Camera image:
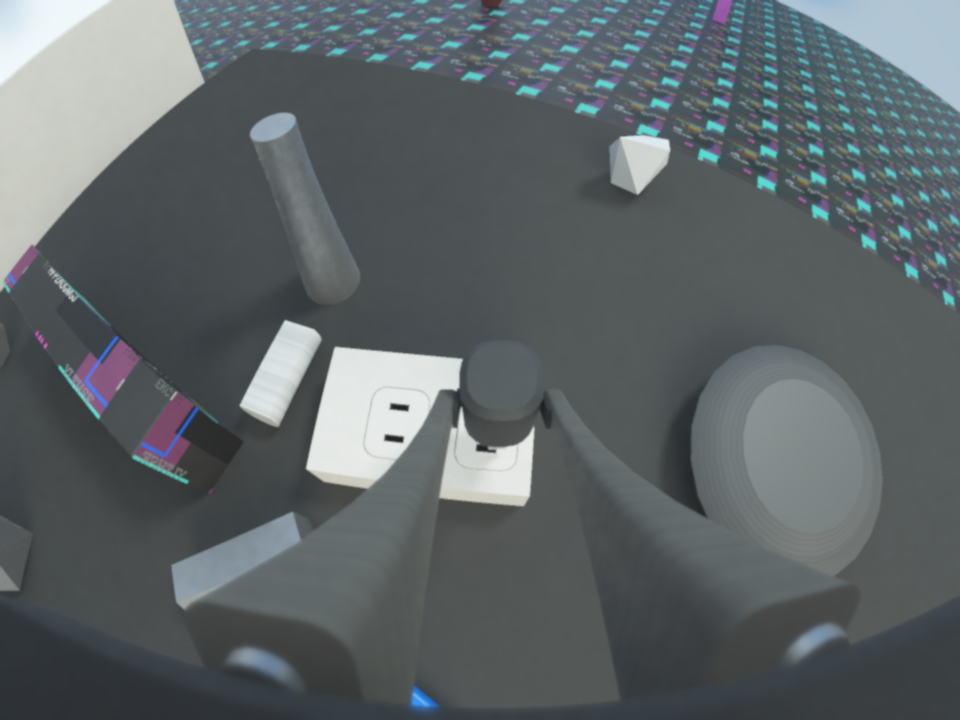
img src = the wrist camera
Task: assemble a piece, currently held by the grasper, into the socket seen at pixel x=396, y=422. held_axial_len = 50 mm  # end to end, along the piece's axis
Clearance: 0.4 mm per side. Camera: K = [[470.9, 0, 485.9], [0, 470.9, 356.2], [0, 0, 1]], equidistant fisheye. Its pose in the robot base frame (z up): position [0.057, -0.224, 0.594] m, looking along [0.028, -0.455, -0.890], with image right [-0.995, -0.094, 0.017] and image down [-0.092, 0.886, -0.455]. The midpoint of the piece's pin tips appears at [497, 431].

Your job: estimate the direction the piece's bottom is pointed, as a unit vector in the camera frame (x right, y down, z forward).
[0.00, 0.44, 0.90]
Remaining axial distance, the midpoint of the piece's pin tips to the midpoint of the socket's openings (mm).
4.1 mm
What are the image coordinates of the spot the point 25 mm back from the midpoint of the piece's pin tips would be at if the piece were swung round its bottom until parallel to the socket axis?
[500, 406]
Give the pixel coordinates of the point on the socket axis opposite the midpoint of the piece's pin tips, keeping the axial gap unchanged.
[394, 419]
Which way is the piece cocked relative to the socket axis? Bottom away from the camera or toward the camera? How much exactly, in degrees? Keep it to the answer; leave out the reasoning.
0.8 deg away
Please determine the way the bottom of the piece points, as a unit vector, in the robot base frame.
[-0.01, -0.02, -1.00]
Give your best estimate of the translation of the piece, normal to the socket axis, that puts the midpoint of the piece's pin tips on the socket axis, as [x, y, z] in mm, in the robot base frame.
[38.1, -0.5, 0.0]
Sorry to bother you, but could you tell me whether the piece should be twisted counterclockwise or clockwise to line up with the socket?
Clockwise
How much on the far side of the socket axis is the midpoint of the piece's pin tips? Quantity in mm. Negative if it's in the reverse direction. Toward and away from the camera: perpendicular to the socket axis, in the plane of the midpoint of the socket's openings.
-12.1
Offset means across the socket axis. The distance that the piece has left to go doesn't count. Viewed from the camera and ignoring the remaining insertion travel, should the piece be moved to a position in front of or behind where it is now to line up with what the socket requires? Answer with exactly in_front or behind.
behind
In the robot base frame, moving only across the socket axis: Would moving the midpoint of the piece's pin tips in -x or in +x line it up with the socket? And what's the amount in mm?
38.1 mm +x
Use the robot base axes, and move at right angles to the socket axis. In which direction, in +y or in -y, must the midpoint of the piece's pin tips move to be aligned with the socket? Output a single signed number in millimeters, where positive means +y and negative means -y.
-0.5
